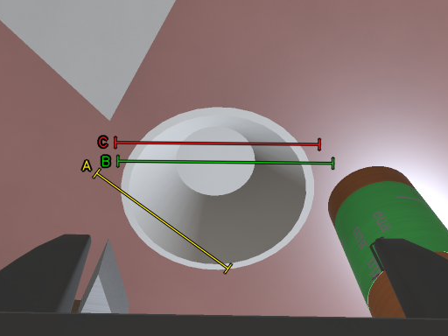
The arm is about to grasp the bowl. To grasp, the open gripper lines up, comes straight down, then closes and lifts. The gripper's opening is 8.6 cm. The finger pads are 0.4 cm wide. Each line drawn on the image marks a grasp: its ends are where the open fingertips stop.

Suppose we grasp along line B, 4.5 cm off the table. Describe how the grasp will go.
The fingers miss it, and close on air.
